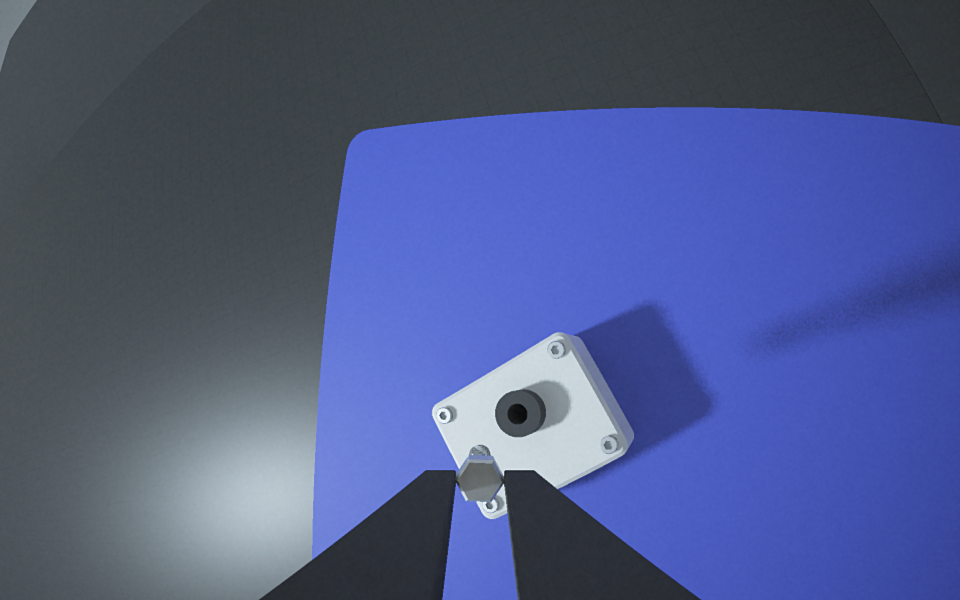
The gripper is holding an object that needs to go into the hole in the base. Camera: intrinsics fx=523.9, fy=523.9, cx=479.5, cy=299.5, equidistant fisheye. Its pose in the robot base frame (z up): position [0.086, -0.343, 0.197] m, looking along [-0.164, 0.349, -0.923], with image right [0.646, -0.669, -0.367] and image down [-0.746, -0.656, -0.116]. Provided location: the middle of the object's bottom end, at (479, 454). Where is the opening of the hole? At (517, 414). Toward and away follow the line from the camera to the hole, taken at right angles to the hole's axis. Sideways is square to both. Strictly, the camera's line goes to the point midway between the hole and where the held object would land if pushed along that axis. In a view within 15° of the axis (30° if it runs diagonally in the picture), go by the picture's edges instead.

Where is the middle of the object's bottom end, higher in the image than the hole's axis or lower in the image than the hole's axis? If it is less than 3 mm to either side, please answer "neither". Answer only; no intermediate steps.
lower
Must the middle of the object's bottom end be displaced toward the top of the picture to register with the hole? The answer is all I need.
yes
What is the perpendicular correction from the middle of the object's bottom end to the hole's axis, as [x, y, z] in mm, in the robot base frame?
[6.3, 5.5, 0.0]
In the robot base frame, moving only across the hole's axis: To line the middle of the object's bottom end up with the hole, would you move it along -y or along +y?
+y
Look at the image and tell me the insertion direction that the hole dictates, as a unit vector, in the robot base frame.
[0.00, 0.00, -1.00]
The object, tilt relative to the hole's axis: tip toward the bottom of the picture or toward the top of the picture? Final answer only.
up
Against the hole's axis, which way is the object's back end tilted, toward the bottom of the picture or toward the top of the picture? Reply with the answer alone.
down
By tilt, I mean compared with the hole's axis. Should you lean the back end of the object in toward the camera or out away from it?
away
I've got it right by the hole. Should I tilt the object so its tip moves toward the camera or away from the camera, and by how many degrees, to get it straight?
Tip toward the camera, 20°
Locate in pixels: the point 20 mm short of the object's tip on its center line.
(479, 470)
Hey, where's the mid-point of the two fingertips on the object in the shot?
(480, 477)
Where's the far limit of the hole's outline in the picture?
(507, 417)
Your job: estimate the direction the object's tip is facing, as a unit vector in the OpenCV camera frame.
[0.00, 0.11, 0.99]
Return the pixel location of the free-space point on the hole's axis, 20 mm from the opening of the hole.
(496, 420)
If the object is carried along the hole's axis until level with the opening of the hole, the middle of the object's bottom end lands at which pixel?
(516, 439)
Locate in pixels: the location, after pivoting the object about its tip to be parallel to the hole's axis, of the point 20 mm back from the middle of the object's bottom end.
(448, 467)
